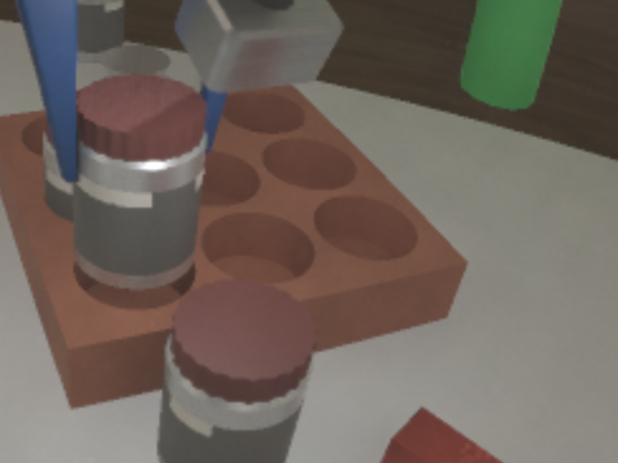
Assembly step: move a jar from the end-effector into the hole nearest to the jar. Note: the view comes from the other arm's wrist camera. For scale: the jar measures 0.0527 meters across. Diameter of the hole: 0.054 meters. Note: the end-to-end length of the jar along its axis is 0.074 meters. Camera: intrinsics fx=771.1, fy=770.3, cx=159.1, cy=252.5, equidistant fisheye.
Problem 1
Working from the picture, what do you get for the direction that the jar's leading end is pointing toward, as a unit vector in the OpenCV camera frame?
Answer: [-0.06, 0.78, 0.62]
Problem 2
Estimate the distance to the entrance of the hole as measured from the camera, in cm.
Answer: 34.0 cm
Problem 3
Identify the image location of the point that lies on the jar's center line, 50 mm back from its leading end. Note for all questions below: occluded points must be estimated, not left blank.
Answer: (138, 155)
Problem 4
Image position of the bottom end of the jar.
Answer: (134, 252)
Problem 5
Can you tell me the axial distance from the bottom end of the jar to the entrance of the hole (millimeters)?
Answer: 7.6 mm
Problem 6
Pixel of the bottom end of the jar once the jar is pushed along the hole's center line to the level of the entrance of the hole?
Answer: (133, 266)
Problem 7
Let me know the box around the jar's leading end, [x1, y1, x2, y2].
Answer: [78, 220, 189, 289]
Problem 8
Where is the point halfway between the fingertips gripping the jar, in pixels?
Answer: (138, 164)
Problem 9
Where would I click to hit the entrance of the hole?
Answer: (134, 268)
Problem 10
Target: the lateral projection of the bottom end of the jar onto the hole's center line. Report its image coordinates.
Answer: (135, 255)
